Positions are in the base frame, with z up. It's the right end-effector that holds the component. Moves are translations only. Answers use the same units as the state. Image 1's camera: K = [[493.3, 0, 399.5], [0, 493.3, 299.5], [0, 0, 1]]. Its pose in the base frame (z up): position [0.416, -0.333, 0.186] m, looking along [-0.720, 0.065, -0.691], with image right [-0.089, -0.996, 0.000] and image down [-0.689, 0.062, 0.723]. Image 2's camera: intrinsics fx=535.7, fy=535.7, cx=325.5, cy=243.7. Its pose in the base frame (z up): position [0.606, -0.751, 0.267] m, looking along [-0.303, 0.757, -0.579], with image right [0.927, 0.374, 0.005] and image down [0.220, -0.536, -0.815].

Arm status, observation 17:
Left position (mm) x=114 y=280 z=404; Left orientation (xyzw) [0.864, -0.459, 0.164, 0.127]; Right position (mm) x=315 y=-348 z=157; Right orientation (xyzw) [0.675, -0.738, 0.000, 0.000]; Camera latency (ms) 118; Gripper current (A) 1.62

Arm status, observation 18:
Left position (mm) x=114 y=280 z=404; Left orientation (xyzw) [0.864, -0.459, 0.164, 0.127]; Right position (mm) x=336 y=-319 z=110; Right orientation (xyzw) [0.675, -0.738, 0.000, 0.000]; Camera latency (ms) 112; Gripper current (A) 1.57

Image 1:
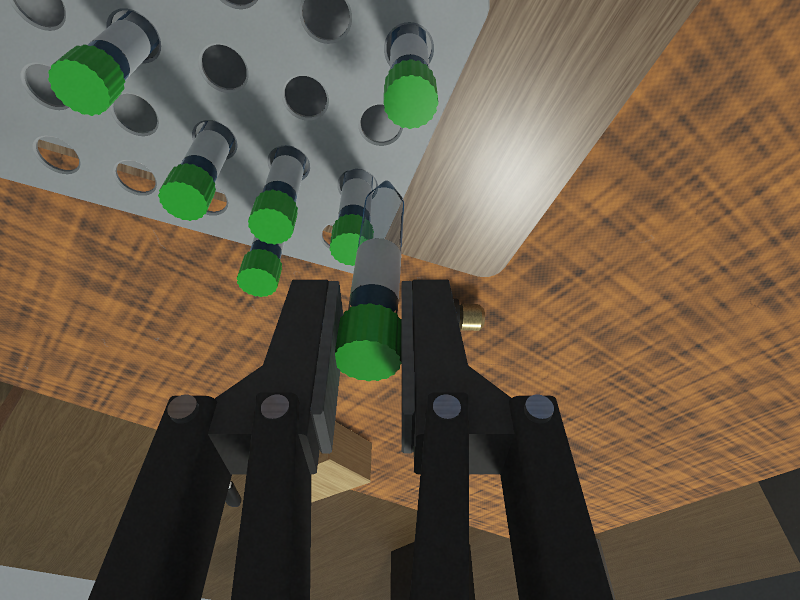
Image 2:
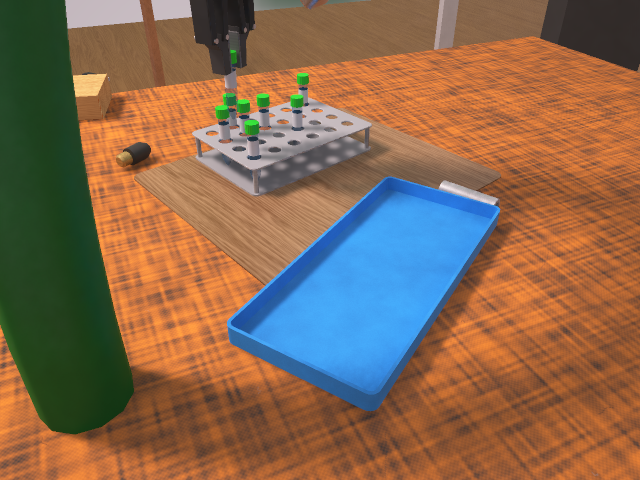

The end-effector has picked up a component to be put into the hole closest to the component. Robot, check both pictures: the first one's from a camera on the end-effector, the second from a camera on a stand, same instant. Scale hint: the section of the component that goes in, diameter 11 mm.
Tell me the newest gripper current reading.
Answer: 1.57 A

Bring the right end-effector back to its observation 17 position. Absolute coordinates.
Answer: x=315 y=-348 z=157

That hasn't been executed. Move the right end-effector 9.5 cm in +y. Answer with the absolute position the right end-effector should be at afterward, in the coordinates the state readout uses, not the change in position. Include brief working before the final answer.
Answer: Now at x=336 y=-319 z=110
Move by x=0 y=95 z=0
x: 336 + 0 = 336
y: -319 + 95 = -224
z: 110 + 0 = 110
Final answer: x=336 y=-224 z=110
